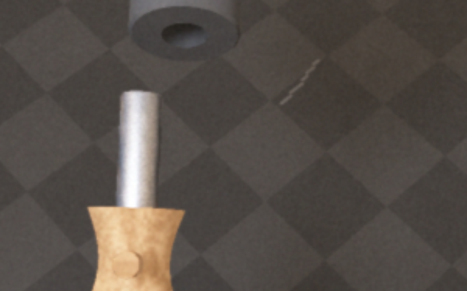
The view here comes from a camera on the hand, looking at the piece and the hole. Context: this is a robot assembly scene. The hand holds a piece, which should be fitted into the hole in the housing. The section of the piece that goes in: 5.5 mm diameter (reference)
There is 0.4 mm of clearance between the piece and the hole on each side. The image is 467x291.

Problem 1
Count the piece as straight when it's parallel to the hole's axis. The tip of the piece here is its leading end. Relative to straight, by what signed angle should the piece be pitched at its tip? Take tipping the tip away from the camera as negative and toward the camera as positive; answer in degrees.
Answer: -18°
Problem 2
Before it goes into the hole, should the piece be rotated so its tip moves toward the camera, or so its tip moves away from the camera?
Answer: It should be rotated so its tip moves away from the camera.
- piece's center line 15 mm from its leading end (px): [136, 208]
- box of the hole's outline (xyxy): [161, 23, 207, 47]
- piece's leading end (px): [141, 94]
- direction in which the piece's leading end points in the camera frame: [0.03, -0.99, 0.10]
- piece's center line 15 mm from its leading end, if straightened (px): [135, 201]
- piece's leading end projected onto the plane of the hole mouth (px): [145, 41]
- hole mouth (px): [184, 35]
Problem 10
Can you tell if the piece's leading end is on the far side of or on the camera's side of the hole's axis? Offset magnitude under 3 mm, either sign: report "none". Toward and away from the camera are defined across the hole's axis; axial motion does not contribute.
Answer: none
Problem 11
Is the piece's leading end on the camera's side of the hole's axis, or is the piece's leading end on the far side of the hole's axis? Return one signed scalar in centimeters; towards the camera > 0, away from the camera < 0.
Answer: -0.21
